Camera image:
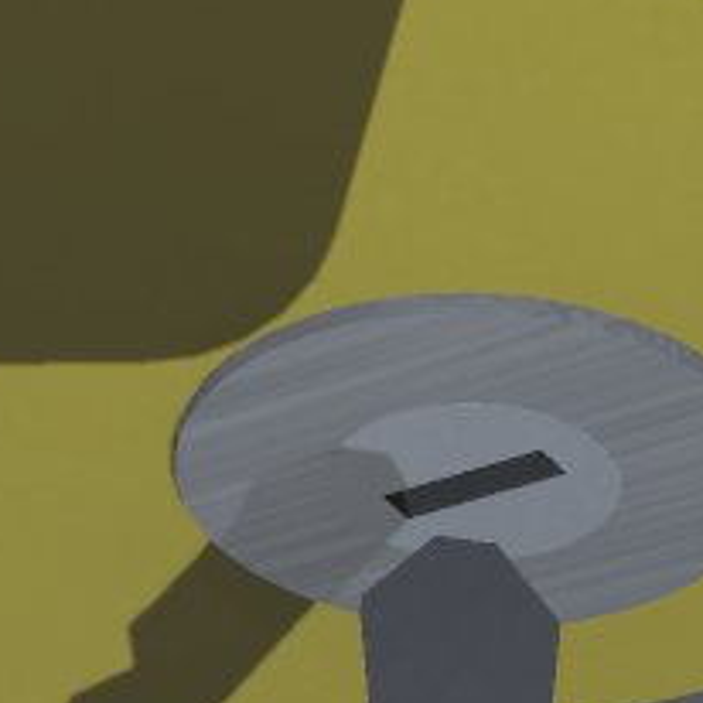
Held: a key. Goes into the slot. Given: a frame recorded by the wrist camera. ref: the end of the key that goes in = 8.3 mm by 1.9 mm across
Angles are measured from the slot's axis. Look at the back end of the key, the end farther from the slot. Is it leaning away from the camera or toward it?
Away

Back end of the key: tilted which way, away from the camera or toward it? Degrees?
Away from the camera, 3°

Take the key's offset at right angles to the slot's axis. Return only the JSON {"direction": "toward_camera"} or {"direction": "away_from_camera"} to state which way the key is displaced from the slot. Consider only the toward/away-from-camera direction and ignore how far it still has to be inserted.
{"direction": "toward_camera"}

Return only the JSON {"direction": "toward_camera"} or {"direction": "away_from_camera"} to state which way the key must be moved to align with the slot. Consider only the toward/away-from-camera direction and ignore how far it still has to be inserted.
{"direction": "away_from_camera"}

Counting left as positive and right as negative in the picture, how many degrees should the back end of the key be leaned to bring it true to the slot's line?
-5°

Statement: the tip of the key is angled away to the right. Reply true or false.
true

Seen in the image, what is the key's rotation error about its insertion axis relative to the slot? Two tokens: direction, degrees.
clockwise 34
